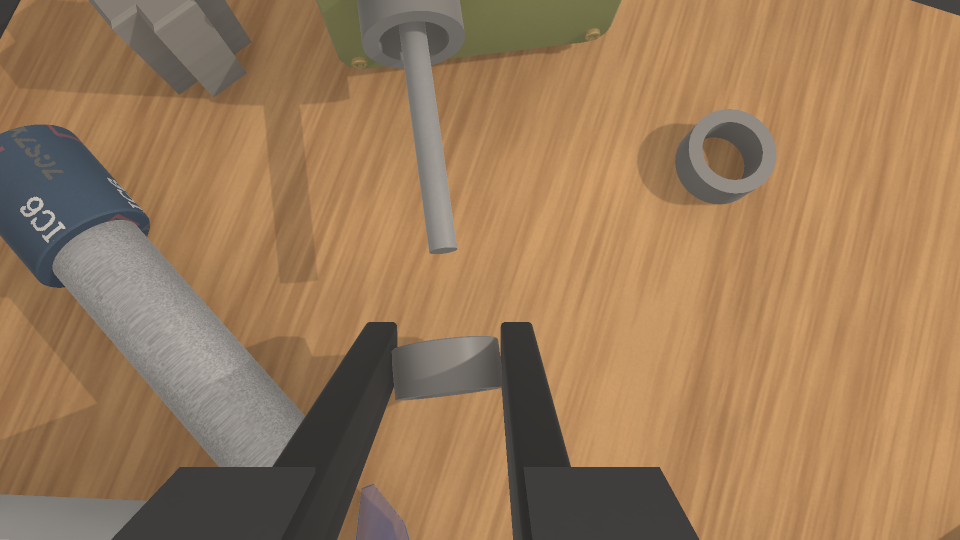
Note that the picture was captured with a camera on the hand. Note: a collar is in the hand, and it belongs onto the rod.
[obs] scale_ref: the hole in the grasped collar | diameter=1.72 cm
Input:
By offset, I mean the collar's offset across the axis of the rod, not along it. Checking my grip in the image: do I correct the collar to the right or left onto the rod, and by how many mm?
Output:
Right, 3 mm
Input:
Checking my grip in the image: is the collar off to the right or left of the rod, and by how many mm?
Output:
Left, 3 mm
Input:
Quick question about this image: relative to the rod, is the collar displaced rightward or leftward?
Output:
It's displaced leftward.
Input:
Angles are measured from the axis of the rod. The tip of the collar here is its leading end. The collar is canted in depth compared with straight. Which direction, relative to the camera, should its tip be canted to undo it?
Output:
Toward the camera
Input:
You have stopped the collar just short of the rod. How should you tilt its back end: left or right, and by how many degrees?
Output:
Right, 2°
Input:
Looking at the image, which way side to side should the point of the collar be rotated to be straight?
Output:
Left
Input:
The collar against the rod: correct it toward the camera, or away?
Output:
toward the camera
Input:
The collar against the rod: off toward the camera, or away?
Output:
away
